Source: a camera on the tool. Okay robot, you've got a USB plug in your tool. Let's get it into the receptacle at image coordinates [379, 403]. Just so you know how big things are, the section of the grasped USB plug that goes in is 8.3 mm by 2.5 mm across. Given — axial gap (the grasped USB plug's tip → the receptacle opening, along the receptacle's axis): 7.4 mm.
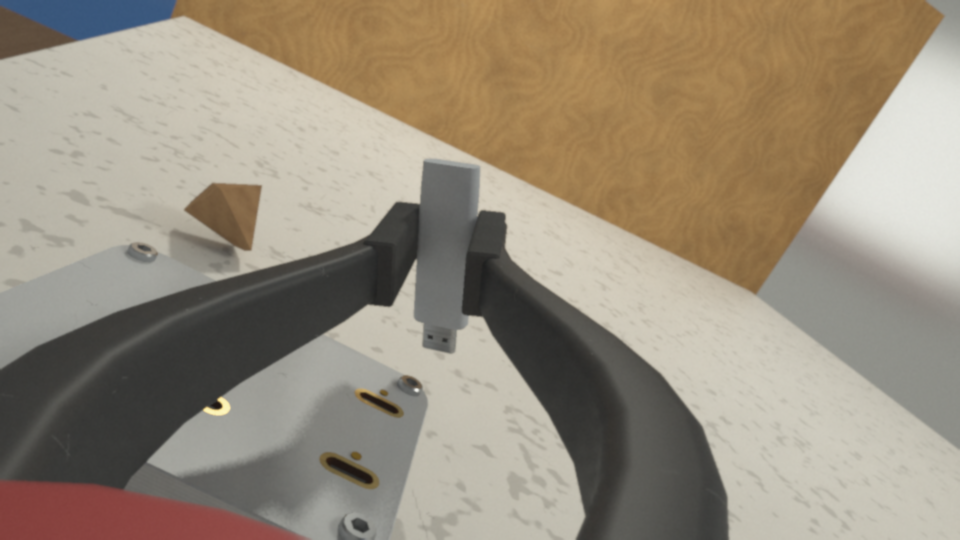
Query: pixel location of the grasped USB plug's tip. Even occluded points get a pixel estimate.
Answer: [438, 349]
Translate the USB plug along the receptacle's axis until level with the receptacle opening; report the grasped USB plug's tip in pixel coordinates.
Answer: [424, 374]
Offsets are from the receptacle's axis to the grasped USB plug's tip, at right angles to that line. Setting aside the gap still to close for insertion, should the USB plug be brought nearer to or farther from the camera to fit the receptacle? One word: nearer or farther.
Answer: nearer
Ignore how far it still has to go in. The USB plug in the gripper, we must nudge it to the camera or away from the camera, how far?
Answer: To the camera, 22.3 mm.
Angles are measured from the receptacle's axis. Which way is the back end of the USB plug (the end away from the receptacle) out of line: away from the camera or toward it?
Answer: Toward it
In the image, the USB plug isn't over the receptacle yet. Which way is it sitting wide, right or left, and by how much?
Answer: Right, 5.9 mm
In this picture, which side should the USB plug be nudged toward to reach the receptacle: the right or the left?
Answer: It should be nudged toward the left.
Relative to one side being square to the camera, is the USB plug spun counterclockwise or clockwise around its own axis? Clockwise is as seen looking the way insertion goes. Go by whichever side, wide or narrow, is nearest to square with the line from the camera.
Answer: Clockwise
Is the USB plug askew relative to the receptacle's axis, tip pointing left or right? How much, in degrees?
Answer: Right, 22 degrees
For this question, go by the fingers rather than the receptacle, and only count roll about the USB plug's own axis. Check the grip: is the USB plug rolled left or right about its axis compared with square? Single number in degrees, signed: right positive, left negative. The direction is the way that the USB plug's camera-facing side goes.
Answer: -13
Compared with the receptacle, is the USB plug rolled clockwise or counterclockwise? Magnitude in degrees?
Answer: Clockwise, 13 degrees
